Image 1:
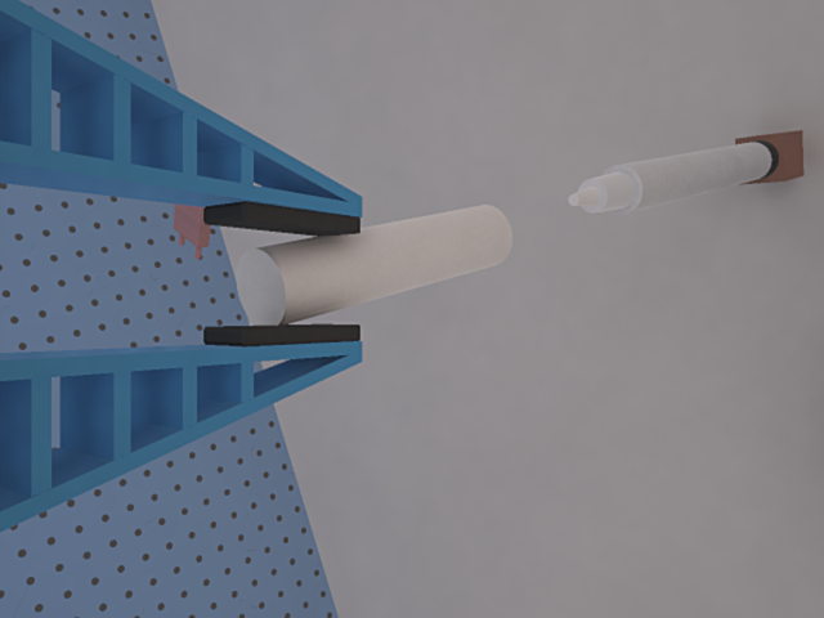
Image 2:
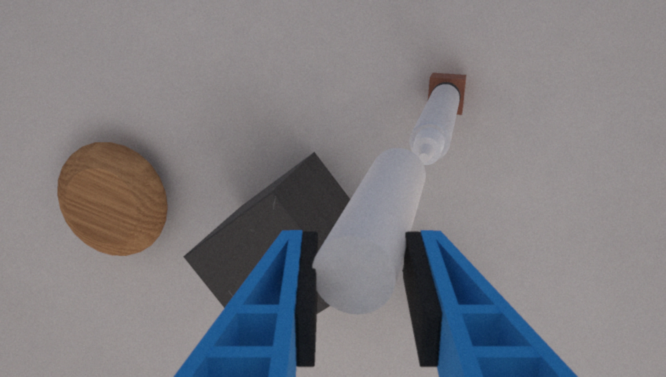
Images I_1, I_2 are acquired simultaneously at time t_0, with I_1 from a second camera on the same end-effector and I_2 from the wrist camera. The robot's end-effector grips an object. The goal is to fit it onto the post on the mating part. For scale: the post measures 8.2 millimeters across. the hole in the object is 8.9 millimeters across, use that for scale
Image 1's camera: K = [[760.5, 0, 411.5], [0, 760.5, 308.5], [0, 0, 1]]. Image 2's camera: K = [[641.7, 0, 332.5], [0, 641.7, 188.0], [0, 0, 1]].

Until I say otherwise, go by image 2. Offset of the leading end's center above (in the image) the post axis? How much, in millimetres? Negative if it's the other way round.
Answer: 2.7
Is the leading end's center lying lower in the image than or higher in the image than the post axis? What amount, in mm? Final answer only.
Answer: Higher, 2.7 mm
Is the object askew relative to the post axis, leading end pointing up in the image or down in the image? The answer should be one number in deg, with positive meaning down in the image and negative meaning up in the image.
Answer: 0
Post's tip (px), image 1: (573, 200)
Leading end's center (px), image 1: (488, 235)
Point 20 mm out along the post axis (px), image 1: (517, 212)
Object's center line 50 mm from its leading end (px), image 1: (273, 286)
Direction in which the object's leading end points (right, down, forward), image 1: [0.68, -0.21, 0.70]
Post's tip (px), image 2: (423, 158)
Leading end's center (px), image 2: (398, 174)
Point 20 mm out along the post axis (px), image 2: (416, 179)
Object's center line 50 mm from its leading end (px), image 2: (356, 269)
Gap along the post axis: 26.2 mm
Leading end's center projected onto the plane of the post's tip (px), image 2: (411, 146)
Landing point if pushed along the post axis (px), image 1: (564, 217)
